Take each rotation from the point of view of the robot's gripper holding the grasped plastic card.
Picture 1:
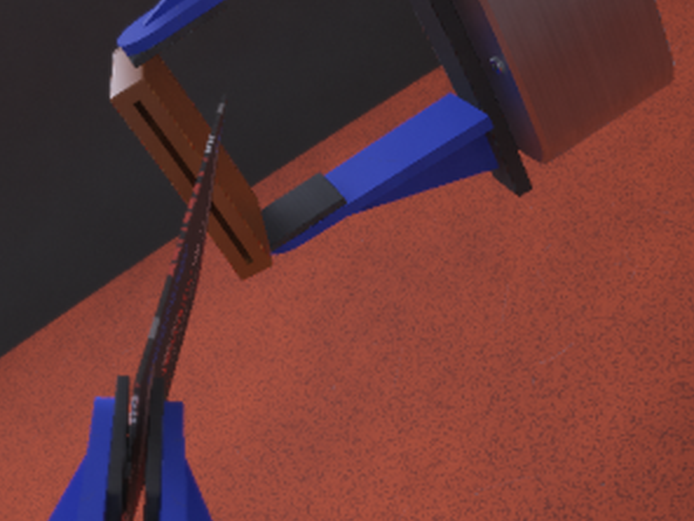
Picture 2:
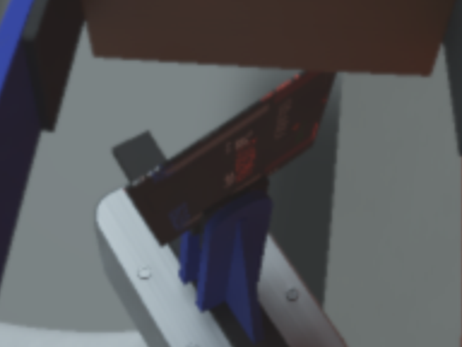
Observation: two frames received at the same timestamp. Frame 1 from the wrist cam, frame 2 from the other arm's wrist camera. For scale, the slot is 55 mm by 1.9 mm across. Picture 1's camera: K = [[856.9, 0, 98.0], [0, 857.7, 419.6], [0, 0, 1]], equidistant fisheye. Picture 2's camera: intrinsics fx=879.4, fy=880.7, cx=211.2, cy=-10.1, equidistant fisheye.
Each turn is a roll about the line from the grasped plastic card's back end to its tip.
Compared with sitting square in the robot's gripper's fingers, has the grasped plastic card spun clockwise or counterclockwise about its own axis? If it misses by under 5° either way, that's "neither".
neither
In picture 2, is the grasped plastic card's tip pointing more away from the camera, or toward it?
Toward
